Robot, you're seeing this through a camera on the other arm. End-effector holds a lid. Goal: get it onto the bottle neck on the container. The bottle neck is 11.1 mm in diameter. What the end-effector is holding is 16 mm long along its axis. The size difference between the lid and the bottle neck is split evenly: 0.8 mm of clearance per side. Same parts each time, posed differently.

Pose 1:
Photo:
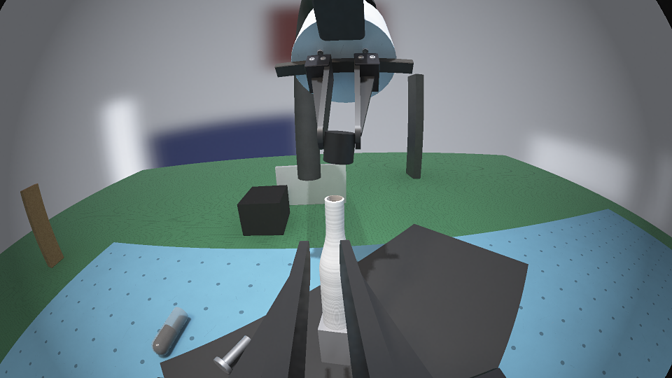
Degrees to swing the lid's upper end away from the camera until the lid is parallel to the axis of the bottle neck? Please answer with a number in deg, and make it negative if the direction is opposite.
0
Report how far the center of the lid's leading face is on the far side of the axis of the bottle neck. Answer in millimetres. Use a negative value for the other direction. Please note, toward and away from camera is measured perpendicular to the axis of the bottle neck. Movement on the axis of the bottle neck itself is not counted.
+2
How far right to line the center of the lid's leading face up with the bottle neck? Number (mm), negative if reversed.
-3
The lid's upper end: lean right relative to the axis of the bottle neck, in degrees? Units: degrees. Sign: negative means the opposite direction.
+6
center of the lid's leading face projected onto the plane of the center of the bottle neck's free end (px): (338, 197)

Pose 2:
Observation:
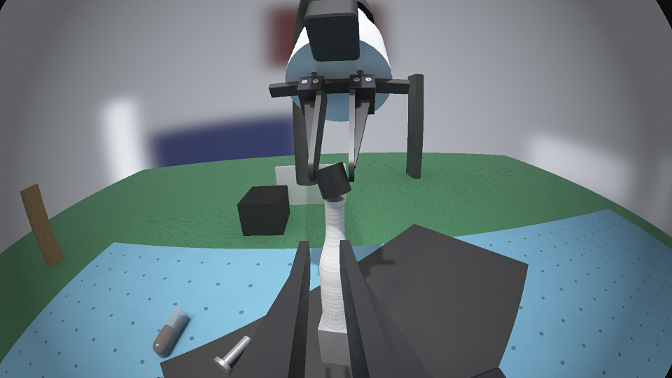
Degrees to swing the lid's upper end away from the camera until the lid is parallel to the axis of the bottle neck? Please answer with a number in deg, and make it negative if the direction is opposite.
-12
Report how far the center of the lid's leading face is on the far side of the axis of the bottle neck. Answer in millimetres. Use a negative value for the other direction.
-3
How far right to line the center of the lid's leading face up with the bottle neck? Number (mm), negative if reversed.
-2
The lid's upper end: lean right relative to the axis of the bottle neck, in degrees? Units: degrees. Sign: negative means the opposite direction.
-17
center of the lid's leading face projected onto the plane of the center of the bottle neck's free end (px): (337, 200)

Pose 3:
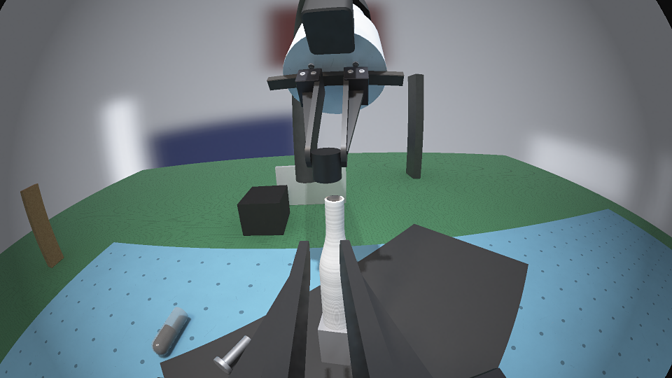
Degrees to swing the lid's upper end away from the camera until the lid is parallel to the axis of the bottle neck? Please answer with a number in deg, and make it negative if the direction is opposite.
+5
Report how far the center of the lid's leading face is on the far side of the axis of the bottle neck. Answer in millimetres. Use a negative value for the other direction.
+5
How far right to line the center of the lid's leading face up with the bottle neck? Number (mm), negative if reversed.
+4
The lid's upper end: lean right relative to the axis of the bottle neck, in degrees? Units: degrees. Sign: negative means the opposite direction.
-1
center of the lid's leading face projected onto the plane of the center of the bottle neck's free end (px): (328, 195)

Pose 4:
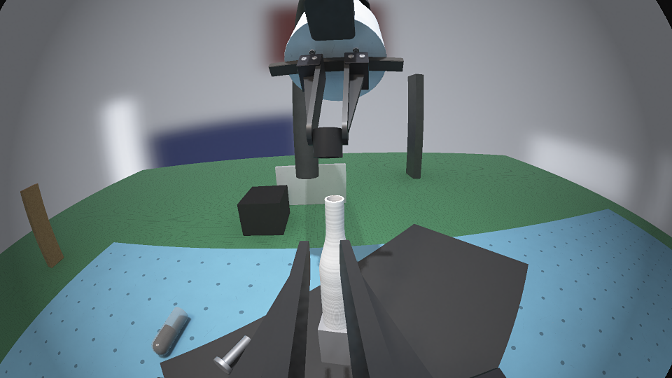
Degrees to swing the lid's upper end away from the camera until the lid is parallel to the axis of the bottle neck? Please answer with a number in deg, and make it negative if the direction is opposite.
-14
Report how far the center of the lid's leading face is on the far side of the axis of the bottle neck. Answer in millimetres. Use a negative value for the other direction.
+5
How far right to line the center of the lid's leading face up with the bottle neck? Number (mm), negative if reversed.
+3
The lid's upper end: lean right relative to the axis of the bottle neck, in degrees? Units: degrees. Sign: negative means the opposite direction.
+1
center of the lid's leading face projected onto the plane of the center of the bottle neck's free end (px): (329, 195)

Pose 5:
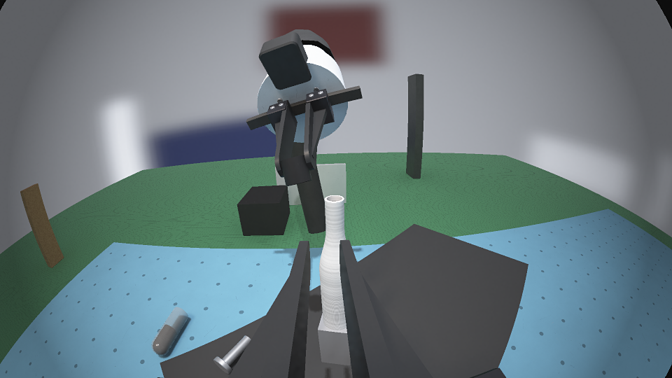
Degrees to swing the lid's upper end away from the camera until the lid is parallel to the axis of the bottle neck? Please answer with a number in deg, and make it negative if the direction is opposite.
-15
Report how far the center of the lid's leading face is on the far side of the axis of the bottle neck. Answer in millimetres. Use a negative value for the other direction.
+16
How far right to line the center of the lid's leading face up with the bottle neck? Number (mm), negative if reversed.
+20
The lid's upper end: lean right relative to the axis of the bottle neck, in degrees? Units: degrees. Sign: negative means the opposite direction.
-10
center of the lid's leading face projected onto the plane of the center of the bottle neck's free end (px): (299, 191)

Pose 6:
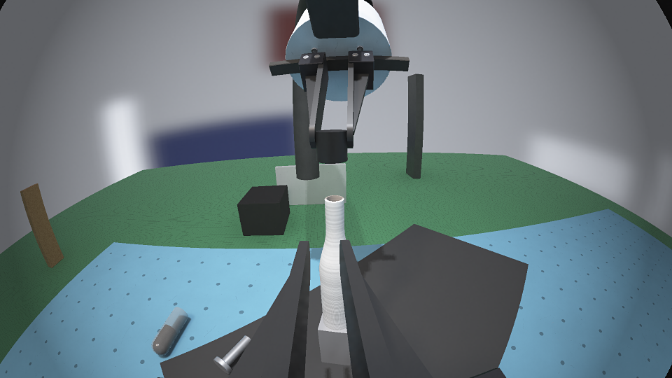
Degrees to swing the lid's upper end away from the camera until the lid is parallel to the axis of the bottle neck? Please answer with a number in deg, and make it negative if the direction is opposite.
0
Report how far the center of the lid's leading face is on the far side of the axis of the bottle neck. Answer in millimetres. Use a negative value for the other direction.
0
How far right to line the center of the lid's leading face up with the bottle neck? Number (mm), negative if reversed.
+1
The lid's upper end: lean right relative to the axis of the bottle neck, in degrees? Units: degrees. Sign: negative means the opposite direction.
0
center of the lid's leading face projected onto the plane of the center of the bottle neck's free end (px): (333, 198)

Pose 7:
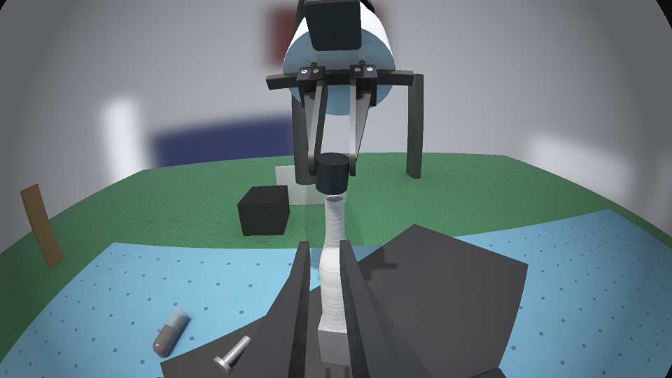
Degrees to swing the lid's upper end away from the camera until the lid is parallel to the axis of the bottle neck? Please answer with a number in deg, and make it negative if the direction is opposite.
+11
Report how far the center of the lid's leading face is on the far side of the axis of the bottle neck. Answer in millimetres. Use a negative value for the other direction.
-9
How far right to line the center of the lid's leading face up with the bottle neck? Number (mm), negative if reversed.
+1
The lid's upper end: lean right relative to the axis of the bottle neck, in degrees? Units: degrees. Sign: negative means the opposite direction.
+5
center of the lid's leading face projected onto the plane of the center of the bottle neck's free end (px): (332, 204)

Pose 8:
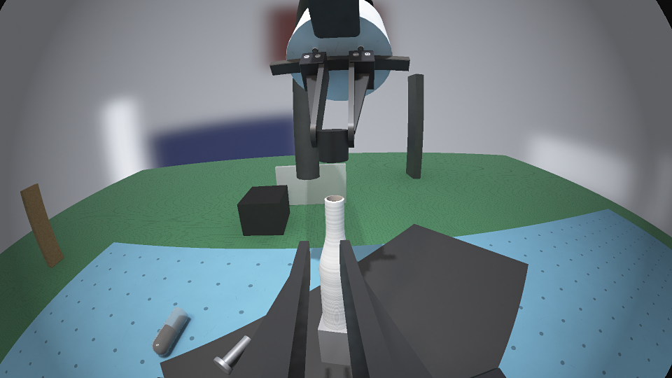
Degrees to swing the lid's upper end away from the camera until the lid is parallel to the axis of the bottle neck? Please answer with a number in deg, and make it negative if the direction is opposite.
0
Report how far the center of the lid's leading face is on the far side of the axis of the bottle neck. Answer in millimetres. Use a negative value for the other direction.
0
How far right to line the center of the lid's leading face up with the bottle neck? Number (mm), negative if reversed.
0
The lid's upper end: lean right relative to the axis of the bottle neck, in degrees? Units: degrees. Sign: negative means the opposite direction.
0
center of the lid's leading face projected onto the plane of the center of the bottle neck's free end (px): (334, 198)
